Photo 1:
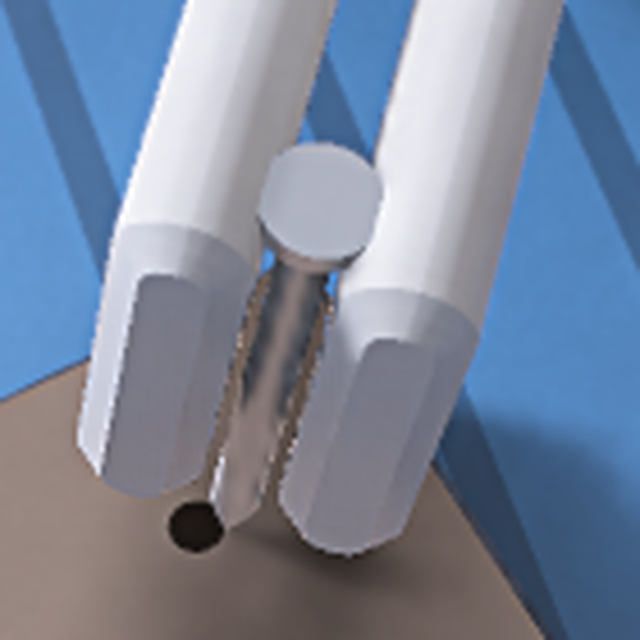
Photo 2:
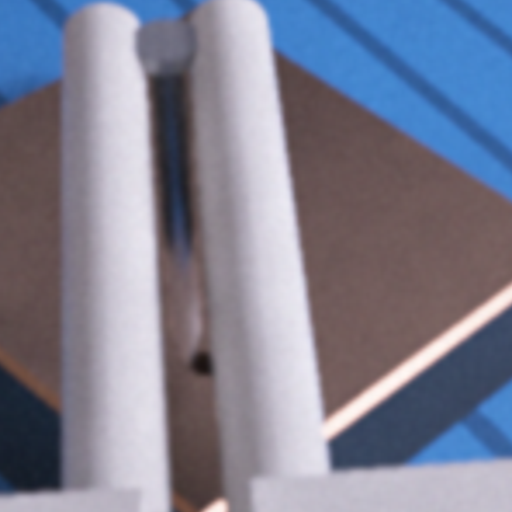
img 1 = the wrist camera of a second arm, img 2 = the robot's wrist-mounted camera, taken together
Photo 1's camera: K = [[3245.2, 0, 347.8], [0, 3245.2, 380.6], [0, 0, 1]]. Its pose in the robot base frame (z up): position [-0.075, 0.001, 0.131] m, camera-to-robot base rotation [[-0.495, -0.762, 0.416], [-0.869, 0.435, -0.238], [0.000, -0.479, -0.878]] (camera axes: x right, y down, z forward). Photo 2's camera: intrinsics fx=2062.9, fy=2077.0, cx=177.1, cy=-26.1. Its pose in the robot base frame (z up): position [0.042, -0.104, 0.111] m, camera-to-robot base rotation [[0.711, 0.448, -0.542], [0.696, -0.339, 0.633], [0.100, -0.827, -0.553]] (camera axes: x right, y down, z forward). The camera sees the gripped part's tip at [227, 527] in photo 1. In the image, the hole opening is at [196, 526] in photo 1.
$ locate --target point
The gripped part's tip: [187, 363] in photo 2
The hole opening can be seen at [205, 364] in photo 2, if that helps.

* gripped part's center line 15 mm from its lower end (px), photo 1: [274, 363]
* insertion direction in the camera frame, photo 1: [0.00, 0.48, 0.88]
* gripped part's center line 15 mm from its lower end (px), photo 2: [176, 194]
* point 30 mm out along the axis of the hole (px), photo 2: [258, 3]
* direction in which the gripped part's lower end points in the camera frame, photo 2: [0.05, 0.83, 0.56]
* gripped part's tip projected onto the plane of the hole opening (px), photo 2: [187, 365]
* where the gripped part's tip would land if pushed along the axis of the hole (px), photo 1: [227, 528]

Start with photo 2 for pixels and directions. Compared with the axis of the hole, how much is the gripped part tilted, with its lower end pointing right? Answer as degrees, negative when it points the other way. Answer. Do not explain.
9

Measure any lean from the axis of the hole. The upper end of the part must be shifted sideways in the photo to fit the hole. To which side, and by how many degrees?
Right, 9°

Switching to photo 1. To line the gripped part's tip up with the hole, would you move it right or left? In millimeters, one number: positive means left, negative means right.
1

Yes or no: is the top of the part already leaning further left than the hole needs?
no

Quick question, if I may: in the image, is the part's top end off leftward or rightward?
It is off 8° rightward.
